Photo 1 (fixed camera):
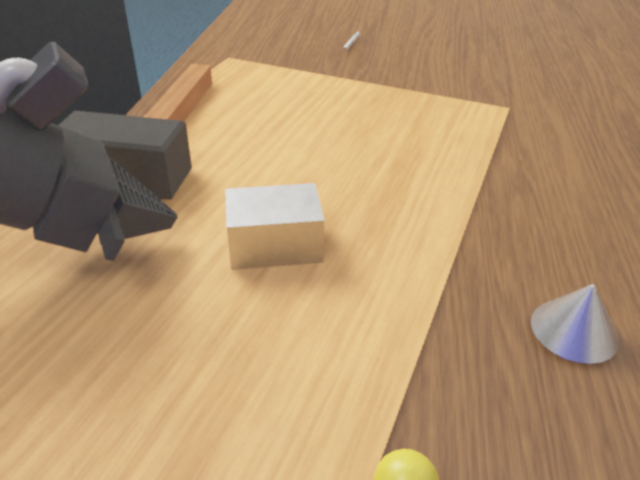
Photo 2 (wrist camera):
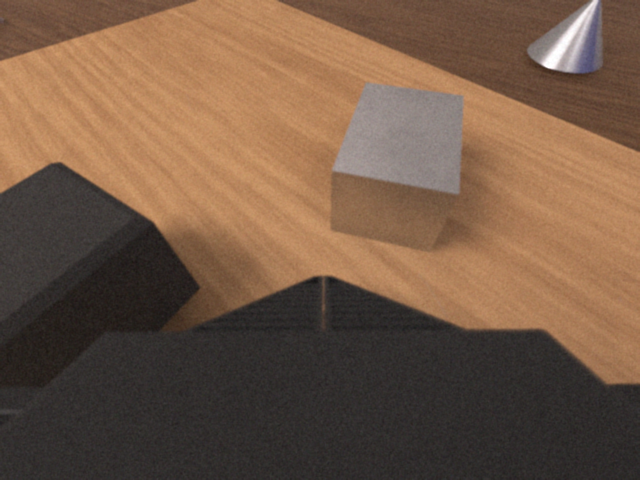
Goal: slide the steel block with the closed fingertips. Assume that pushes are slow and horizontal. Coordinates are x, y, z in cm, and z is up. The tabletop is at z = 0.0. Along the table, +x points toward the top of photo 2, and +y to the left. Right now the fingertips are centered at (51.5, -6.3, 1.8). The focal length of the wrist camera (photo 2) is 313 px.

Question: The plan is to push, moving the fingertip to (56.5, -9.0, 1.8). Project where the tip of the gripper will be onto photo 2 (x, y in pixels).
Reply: (382, 187)

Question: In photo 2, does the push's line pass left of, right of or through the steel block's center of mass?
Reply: Through it

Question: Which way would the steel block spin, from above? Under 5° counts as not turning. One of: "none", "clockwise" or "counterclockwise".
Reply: none

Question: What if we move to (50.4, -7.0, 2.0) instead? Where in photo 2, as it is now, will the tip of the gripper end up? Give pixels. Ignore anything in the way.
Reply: (342, 316)

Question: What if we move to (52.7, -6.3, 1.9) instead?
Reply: (323, 256)

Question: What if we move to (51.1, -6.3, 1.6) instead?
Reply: (323, 301)

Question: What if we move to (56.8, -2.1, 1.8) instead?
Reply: (230, 182)

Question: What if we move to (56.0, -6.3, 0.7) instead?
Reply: (322, 212)
